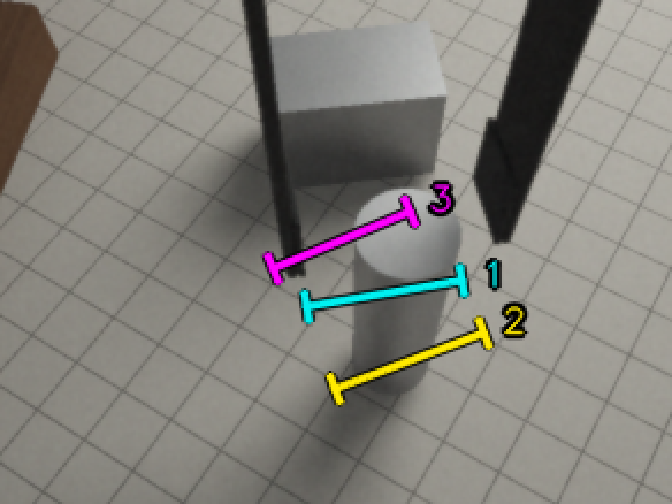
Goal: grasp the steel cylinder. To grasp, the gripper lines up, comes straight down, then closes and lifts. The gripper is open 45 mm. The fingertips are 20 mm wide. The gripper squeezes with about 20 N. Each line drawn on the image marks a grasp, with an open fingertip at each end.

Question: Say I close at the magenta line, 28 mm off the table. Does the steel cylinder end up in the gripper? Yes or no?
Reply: No
